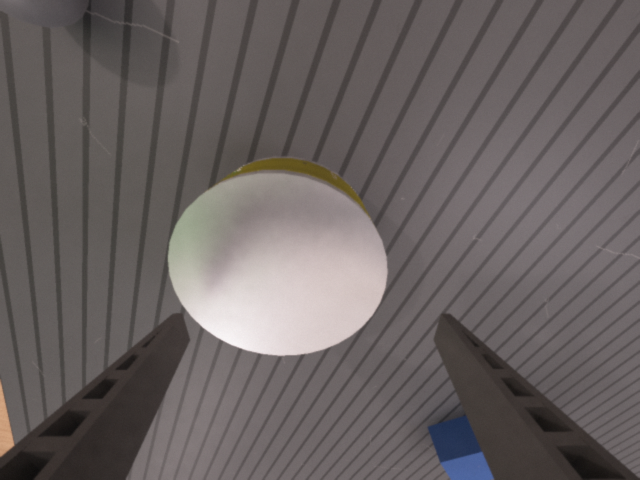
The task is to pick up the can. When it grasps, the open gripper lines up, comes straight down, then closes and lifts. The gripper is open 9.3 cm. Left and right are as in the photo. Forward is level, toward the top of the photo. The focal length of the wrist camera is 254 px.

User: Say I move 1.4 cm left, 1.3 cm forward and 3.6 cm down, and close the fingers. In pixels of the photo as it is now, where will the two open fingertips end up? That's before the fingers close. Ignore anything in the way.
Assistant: (184, 248) and (381, 250)

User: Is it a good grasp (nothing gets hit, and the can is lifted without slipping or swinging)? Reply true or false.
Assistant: true

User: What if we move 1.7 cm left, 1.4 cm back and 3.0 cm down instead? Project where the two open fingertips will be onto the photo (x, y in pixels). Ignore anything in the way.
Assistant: (184, 303) and (371, 303)

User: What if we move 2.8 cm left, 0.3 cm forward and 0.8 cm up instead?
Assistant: (87, 340) and (365, 340)
